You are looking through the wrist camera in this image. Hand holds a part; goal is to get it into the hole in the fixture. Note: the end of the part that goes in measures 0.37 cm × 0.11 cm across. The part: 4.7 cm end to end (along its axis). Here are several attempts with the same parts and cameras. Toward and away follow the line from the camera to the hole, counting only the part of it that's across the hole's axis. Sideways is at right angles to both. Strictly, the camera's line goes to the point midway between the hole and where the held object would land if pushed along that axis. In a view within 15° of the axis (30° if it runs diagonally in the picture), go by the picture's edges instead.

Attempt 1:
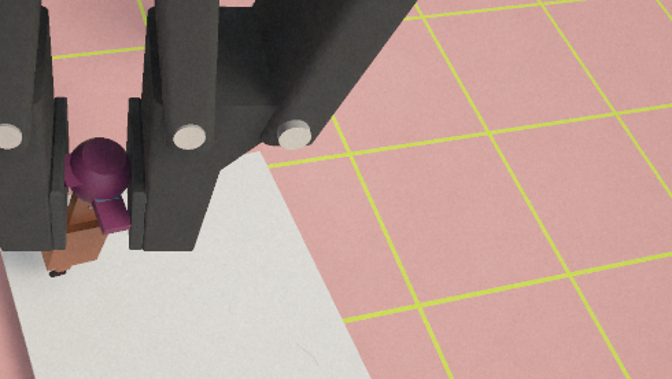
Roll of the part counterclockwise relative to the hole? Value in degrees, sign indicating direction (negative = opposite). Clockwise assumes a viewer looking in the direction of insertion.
0
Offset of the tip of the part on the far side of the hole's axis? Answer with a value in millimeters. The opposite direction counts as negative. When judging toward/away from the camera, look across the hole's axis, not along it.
-2.6
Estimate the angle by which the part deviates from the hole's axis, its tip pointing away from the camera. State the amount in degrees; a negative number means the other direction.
-2
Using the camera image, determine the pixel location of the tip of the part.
[63, 269]
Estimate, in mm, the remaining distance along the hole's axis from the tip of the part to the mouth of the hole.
8.7 mm

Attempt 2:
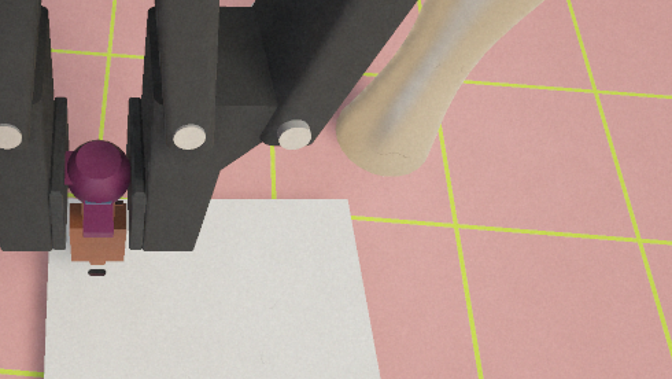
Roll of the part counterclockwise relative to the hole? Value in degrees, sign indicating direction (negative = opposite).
0
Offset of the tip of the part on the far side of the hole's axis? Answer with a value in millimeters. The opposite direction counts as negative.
0.0
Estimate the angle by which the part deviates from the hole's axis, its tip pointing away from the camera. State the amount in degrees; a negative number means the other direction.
0
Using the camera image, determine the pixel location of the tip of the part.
[97, 263]
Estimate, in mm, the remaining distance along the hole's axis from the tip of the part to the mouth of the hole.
6.1 mm

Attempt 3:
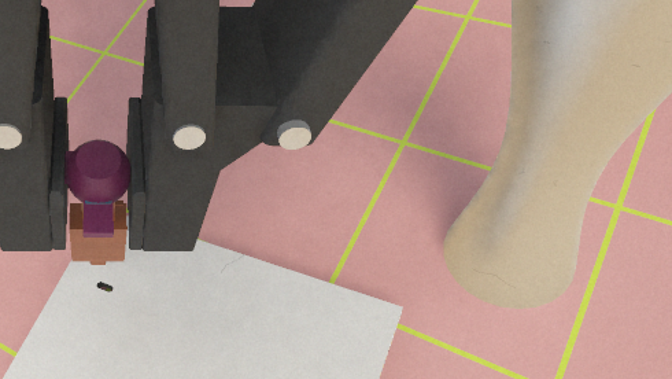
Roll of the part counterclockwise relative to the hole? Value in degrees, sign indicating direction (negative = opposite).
+28
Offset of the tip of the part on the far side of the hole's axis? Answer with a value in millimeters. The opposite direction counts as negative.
+0.9
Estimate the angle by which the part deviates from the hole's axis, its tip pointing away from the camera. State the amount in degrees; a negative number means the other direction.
+13
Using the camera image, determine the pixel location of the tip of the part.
[98, 263]
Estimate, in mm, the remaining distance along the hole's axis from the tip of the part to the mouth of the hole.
9.4 mm

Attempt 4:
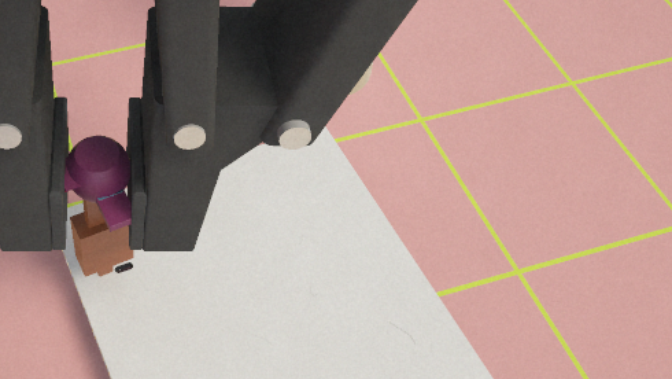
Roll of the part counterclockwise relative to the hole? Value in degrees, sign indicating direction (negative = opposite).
+2
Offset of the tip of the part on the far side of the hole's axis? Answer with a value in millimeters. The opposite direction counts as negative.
-1.2
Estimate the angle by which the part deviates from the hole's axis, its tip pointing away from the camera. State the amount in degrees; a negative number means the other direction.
-1
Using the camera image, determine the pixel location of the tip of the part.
[105, 272]
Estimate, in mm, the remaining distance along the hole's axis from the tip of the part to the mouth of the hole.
0.2 mm

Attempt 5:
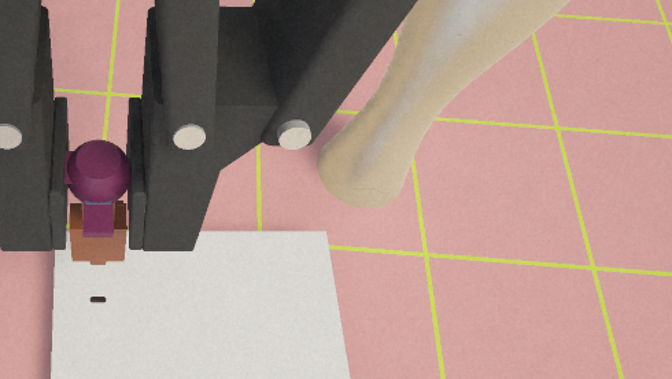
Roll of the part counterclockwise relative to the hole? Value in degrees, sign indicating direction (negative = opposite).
0
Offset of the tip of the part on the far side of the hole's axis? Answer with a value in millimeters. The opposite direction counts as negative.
0.0
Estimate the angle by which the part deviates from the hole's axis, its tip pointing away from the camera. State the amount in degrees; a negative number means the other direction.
0
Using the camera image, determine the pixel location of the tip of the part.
[98, 263]
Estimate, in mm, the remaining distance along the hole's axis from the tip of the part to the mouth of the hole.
25.6 mm

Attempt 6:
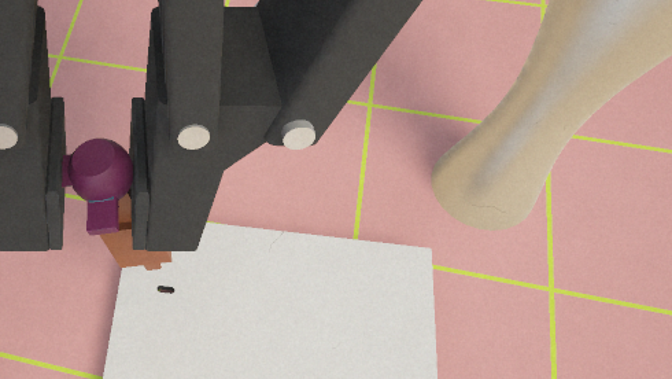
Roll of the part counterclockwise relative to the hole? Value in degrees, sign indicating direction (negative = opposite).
+10
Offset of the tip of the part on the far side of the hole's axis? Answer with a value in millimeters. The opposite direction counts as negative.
-0.6
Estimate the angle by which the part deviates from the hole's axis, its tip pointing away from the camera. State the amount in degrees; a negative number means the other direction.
-2
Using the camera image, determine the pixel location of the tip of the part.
[153, 267]
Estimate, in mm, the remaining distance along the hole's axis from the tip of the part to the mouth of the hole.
15.7 mm

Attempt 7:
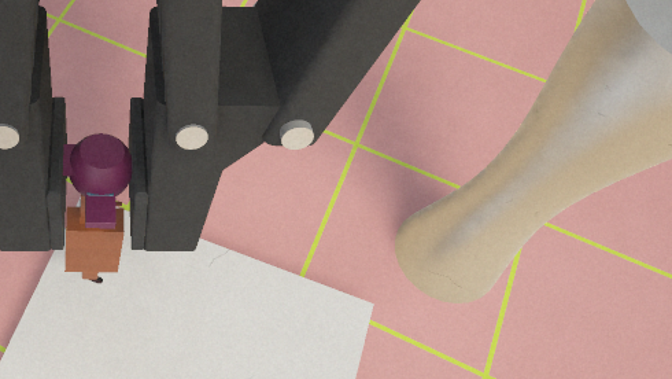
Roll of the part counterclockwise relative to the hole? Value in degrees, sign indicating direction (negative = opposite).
+23
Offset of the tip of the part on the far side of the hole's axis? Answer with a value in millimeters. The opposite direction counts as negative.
-2.5
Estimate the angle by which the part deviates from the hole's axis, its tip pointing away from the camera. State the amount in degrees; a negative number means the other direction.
-7
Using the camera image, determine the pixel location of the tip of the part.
[89, 277]
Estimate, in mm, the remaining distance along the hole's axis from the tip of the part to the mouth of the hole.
7.1 mm

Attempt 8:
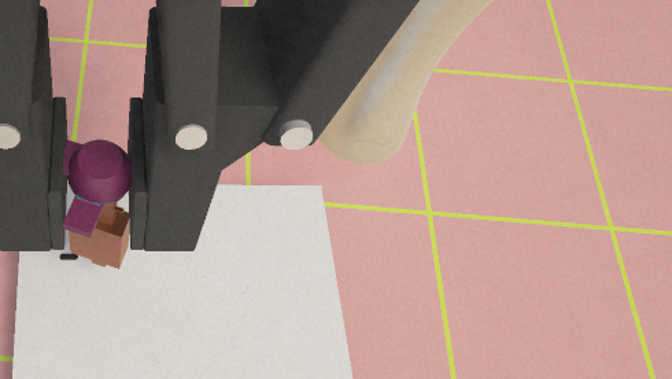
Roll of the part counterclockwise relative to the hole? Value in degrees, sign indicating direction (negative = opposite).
-20
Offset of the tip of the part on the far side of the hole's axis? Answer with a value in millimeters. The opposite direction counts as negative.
-3.3
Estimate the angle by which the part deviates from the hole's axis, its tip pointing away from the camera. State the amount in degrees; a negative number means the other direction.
0
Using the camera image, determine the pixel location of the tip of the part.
[99, 263]
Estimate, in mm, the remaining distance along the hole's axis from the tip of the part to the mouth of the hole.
3.9 mm
